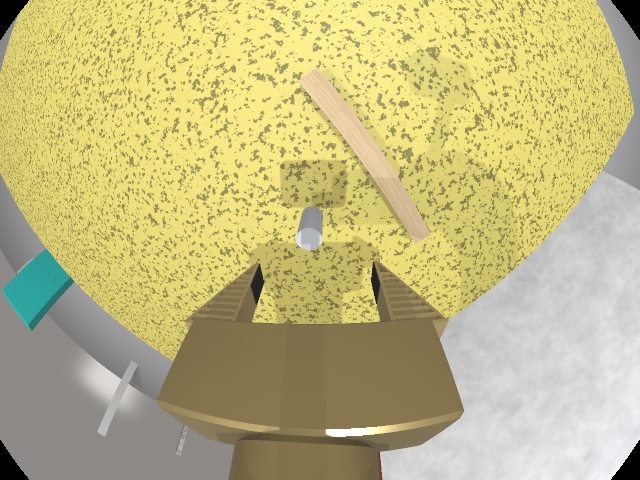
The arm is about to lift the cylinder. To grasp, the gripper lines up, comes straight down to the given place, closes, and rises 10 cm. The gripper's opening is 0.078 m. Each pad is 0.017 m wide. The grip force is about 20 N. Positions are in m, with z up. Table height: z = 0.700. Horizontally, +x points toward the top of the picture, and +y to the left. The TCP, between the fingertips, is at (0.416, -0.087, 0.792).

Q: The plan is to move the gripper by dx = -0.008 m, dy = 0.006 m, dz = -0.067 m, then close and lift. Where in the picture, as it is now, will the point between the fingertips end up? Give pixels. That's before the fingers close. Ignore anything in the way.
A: (312, 236)

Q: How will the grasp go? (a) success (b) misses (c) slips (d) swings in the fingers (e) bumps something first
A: a
